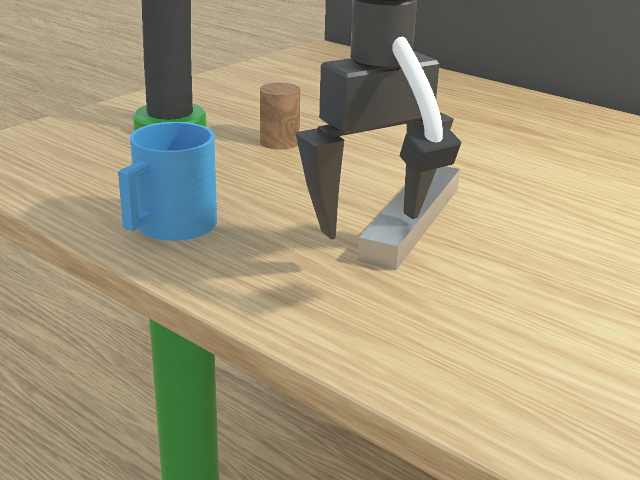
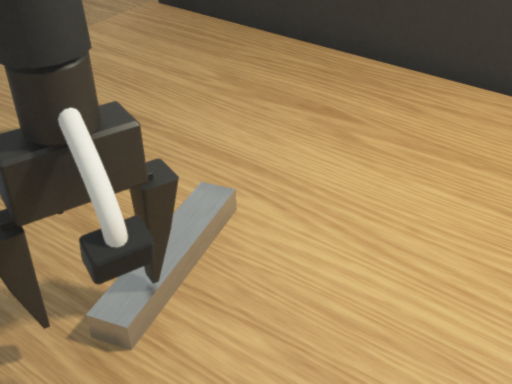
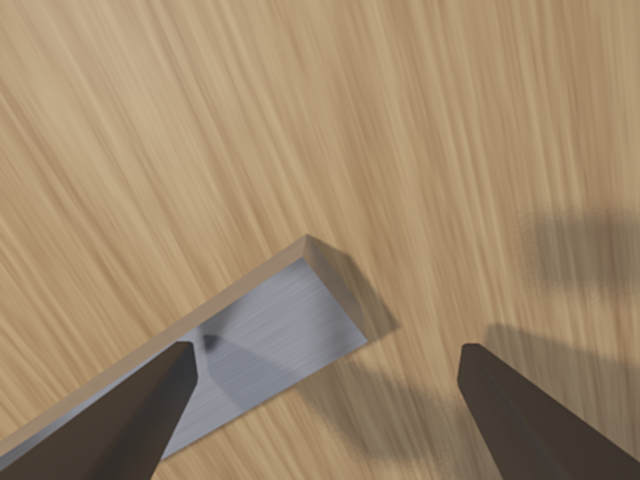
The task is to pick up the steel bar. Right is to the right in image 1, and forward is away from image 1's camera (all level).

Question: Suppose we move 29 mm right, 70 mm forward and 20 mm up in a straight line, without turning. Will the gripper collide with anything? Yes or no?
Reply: No
